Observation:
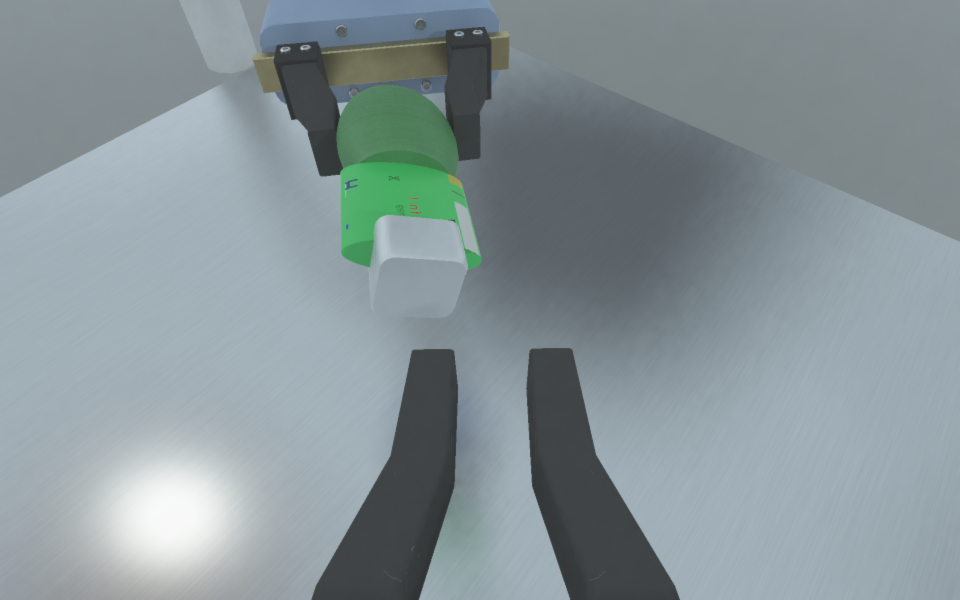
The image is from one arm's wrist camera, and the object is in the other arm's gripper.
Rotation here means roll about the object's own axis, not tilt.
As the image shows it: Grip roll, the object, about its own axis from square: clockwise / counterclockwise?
clockwise
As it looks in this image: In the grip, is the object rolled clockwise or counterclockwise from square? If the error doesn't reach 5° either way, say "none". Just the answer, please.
clockwise
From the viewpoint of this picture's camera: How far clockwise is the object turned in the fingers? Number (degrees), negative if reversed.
16
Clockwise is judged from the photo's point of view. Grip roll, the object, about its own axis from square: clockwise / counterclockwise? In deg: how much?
clockwise, 16°
